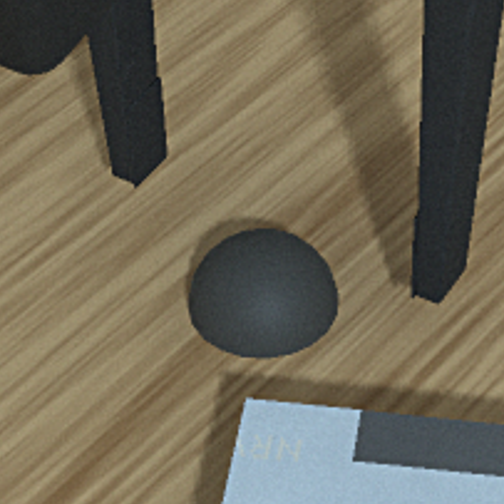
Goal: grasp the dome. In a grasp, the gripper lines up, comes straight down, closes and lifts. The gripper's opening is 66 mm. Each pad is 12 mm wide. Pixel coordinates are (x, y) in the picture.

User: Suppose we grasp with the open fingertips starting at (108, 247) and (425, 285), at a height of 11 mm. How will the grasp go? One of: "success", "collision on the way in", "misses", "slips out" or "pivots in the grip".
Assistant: slips out
